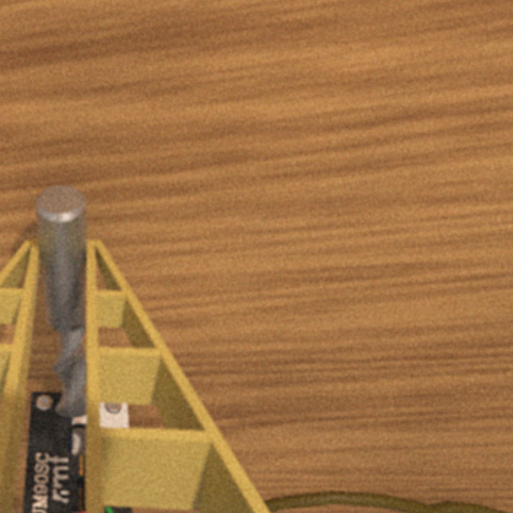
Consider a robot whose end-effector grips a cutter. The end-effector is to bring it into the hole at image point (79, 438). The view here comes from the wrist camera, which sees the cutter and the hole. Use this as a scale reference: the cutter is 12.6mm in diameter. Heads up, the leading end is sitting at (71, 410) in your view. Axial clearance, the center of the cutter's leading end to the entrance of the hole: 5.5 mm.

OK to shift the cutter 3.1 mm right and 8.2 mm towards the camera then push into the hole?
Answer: No. Tilt the cutter's tail end 3° away from the camera, pivoting on its leading end. Then make that move, and guide it straight in.
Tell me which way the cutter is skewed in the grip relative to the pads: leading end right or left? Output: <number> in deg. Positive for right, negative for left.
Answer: 1
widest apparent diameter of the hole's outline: 35 px
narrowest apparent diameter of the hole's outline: 32 px
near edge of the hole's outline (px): (79, 455)
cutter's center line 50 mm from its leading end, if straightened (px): (72, 329)
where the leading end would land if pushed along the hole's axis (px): (71, 418)
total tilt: 4°
